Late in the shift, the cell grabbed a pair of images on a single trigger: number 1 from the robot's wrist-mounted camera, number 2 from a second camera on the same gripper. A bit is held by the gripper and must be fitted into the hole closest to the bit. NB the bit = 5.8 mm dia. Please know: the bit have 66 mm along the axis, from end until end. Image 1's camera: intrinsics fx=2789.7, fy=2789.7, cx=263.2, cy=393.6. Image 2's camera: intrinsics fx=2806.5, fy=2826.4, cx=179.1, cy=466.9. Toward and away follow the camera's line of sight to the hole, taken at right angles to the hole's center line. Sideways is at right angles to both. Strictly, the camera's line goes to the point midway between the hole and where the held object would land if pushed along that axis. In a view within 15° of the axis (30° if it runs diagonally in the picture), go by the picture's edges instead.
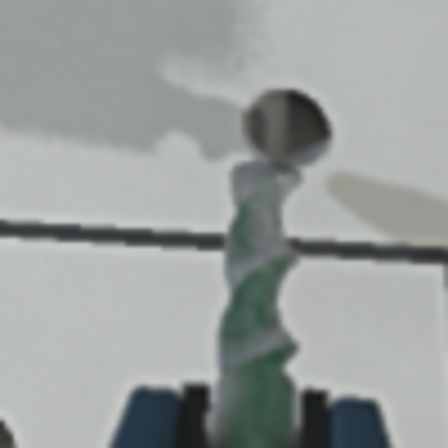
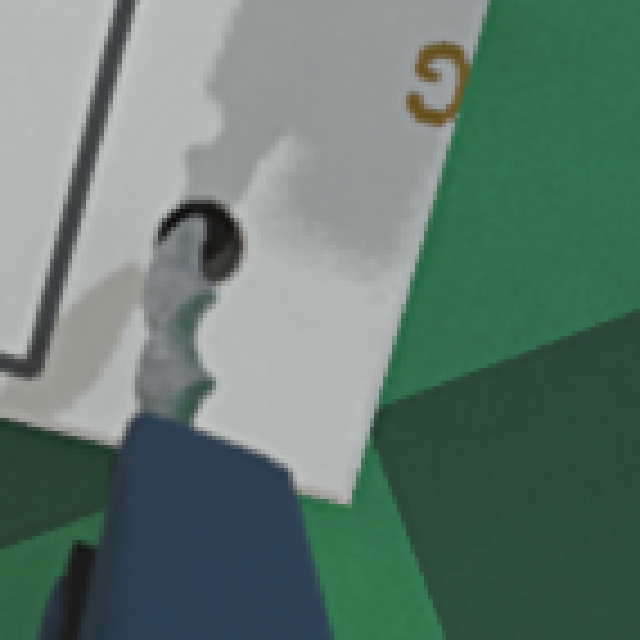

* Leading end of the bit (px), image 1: (267, 175)
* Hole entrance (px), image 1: (287, 130)
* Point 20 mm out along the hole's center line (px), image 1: (205, 246)
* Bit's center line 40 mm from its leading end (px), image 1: (254, 422)
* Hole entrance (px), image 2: (199, 245)
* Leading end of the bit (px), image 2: (183, 246)
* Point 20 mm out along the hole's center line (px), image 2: (207, 279)
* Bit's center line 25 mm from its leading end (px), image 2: (176, 392)
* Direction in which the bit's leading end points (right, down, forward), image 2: [0.02, -0.47, 0.88]
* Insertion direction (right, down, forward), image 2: [-0.02, -0.20, 0.98]
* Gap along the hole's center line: 5.0 mm
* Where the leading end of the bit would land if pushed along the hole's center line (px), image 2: (182, 238)
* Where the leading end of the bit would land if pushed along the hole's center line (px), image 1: (286, 147)
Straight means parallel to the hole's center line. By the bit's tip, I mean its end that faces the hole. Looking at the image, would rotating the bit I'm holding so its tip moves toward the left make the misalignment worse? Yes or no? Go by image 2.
No
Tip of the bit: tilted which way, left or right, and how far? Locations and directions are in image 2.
2.5° to the right
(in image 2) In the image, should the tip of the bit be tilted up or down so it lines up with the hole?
down
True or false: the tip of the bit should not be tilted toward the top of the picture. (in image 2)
True
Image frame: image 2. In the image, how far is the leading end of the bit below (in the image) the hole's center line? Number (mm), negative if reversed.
-0.6
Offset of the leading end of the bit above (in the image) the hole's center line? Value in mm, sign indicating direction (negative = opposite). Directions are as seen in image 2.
0.6
